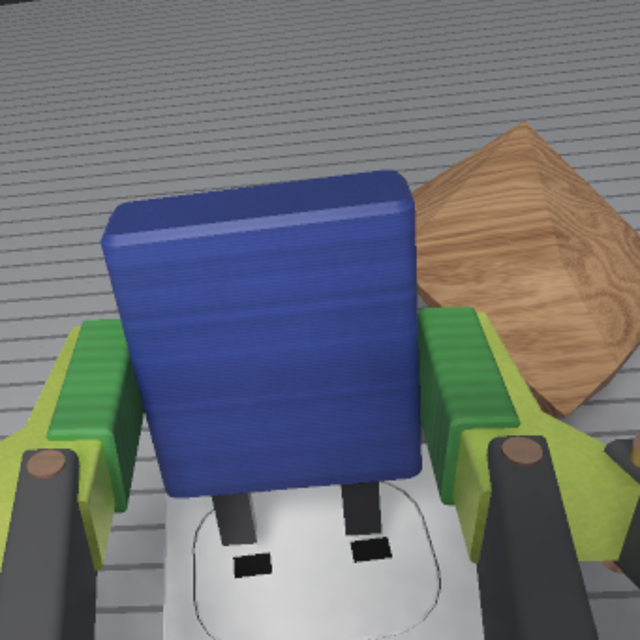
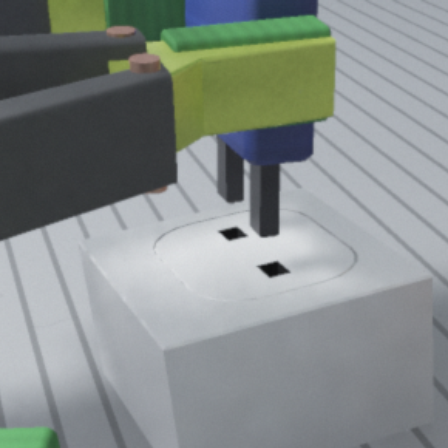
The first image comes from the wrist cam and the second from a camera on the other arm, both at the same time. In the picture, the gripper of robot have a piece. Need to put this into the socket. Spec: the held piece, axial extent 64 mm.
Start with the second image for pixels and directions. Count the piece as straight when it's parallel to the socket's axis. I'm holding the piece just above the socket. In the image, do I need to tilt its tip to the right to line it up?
Yes
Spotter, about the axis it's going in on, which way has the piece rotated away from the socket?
Clockwise
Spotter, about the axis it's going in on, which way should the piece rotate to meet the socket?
Counterclockwise
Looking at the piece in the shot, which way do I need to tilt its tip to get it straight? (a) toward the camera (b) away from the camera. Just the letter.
b
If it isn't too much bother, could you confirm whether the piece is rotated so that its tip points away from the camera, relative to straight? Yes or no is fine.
No
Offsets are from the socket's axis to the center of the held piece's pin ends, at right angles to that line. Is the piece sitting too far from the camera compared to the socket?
Yes
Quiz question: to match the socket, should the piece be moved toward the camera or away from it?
Toward it
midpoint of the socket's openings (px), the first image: (311, 557)
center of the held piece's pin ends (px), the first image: (301, 533)
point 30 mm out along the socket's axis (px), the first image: (296, 444)
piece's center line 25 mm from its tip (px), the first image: (285, 424)
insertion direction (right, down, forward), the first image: [0.14, 0.77, 0.63]
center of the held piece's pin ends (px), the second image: (246, 215)
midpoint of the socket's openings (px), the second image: (252, 250)
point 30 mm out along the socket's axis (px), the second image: (237, 104)
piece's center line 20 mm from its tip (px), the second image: (246, 115)
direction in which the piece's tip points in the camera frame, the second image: [-0.01, 0.85, 0.52]
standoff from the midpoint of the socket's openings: 7 mm
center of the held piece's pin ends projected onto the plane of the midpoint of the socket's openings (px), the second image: (250, 248)
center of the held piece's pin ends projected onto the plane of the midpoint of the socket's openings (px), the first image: (304, 558)
